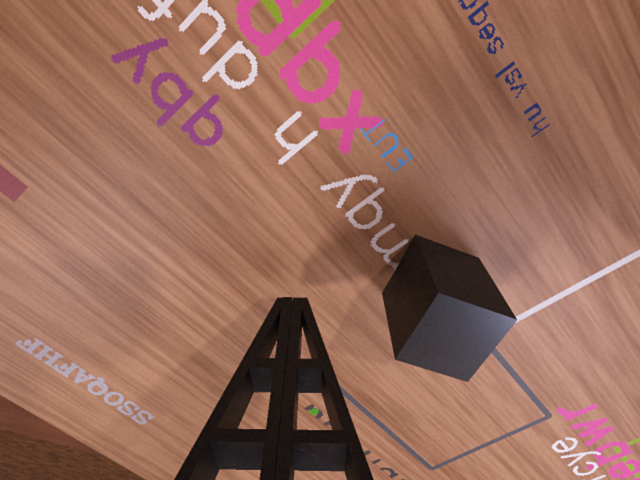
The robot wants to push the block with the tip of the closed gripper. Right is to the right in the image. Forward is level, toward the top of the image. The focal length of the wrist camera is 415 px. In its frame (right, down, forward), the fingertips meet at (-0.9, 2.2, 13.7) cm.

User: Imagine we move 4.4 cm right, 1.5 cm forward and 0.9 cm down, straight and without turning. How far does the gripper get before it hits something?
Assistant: About 2.1 cm

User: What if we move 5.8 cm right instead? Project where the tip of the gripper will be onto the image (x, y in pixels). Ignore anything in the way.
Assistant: (469, 308)

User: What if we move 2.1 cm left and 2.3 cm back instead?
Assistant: (236, 357)
